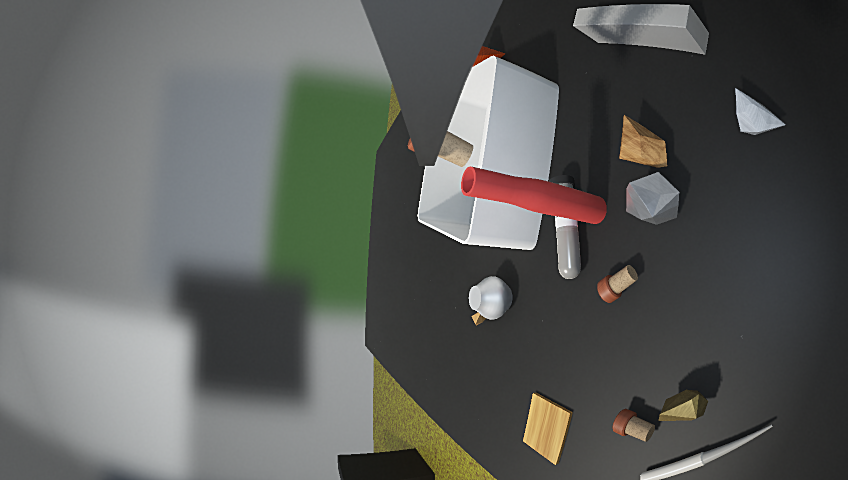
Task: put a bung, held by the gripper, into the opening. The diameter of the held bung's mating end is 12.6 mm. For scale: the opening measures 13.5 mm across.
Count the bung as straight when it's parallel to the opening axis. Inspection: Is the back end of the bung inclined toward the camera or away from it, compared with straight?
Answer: The back end is inclined 9° away from the camera.

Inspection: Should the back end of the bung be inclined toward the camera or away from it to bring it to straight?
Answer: The back end should be inclined 9° toward the camera.

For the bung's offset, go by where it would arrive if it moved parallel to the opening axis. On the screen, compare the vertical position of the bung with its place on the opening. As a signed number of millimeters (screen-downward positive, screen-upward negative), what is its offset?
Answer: -12.6 mm

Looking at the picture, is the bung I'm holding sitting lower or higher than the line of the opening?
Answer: higher

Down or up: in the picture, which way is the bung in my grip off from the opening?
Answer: up

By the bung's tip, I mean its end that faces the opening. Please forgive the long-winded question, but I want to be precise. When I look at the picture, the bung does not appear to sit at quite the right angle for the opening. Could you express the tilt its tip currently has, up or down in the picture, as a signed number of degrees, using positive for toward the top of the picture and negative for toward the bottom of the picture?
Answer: -14°

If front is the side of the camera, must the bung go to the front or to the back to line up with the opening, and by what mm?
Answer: To the back, 23.5 mm.
